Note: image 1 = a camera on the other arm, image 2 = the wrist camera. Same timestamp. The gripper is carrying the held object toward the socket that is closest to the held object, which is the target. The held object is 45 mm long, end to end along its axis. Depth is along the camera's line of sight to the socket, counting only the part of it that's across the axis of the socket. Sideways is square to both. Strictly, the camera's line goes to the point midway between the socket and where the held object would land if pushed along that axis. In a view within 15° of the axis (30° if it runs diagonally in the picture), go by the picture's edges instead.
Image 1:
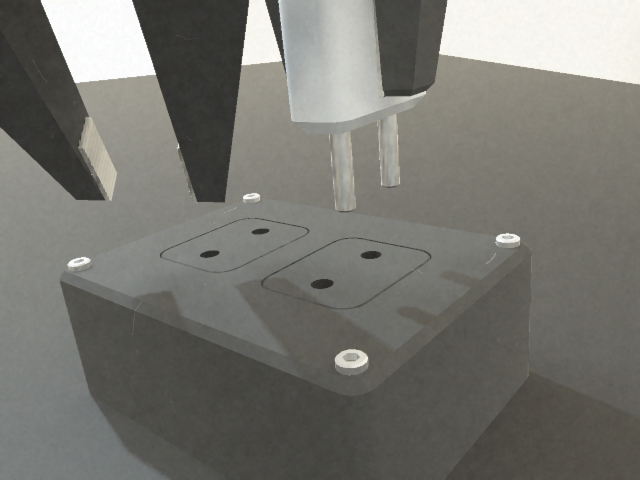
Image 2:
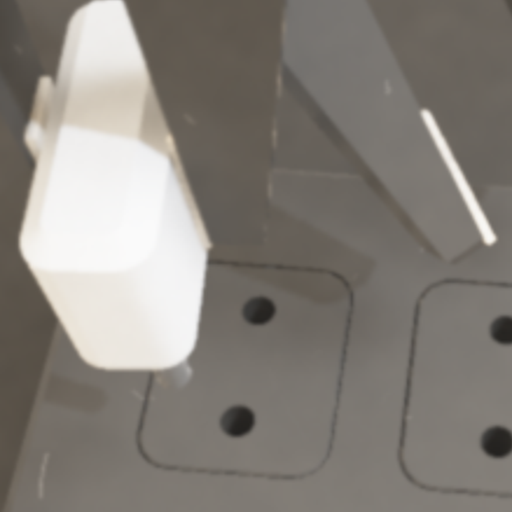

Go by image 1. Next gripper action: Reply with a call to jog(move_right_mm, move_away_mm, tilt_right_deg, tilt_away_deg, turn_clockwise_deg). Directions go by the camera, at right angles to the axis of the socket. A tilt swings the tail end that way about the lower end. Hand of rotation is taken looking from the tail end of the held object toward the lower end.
jog(-6.1, 2.2, 0, 0, 4)
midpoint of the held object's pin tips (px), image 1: [369, 197]
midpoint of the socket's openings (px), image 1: [347, 268]
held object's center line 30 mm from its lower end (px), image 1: [360, 56]
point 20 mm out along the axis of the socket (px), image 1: [340, 186]
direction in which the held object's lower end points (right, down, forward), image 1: [0.09, 0.93, 0.35]
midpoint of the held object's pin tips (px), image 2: [183, 315]
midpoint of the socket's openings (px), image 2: [248, 364]
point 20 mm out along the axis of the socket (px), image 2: [227, 298]
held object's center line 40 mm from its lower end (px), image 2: [114, 136]
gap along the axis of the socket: 18 mm
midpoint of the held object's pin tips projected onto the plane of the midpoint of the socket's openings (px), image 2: [205, 373]
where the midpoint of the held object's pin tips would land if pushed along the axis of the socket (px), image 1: [374, 270]

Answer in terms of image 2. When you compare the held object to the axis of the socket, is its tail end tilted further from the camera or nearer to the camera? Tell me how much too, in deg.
0°
